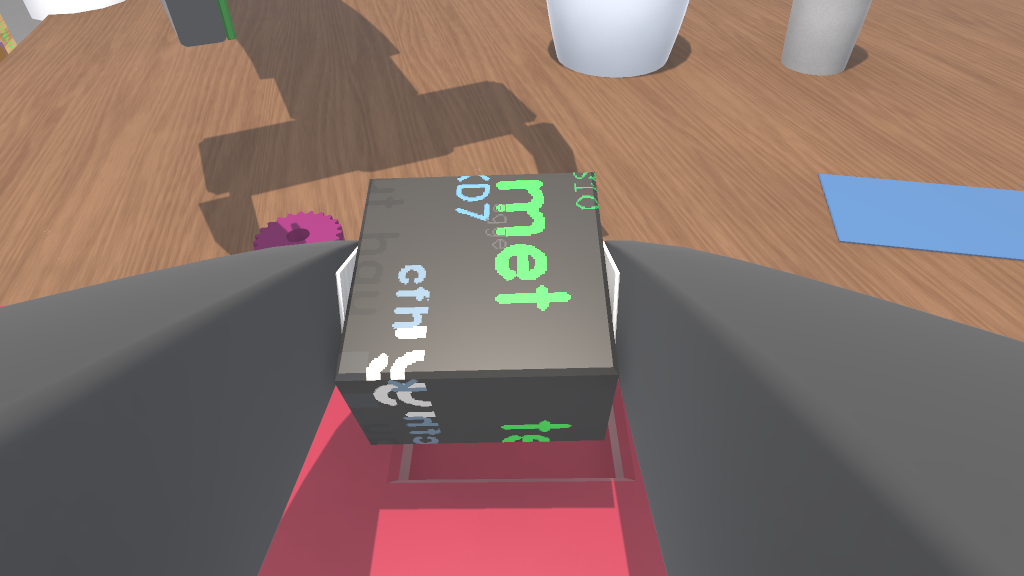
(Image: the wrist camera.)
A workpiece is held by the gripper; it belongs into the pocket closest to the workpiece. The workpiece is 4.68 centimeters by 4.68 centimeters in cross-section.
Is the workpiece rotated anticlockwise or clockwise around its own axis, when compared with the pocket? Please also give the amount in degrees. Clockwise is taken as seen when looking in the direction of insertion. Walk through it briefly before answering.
Across its lower end, its midline runs from (389,346) to (589,341)
Matched to the pocket, that would run from (389,346) to (589,341)
So it's rolled about 0°
Final answer: 0°
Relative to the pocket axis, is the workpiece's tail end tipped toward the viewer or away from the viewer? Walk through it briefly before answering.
If it were straight, the workpiece would be seen about 44° from end-on
It's seen about 31° from end-on
Its tail end leans 44 - 31 = 13° toward the viewer, so its lower end points away from the viewer
Final answer: Toward
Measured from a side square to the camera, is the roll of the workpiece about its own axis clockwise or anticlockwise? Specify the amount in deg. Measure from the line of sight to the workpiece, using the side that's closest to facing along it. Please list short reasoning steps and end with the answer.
Across its lower end, its midline runs from (389,346) to (589,341)
Square to the camera, that would run from (388,357) to (588,330)
So it's rolled about 7° clockwise
Final answer: 7° clockwise
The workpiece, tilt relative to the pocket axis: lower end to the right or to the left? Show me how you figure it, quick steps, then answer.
Lower end at (489,343)
20 mm back along its center line: (482,292)
If it were straight, that would be at (484,274)
The difference has a component of 2.9 px to the left
At about 5.01 px/mm, that's 2.9 / 5.01 = 0.6 mm
Its tail end leans asin(0.6 / 20) = 2° that way, so its lower end points to the right
Final answer: Right
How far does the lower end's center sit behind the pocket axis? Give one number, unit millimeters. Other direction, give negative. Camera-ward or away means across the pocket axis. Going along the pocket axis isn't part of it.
-2.4
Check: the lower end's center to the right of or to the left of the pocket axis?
Left
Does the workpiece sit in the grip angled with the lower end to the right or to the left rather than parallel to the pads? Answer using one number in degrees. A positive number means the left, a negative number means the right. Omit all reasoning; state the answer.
-2
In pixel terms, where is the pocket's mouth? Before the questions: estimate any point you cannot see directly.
(510,385)
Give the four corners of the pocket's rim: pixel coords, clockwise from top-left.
(422,317), (600,315), (624,472), (396,474)
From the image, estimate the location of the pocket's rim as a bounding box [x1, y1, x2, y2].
[396, 315, 624, 474]
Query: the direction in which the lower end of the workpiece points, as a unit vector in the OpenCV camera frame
[0.04, 0.58, 0.81]
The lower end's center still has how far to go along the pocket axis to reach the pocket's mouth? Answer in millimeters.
17.5 mm
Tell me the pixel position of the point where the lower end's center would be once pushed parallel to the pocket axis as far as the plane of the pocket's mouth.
(492,394)
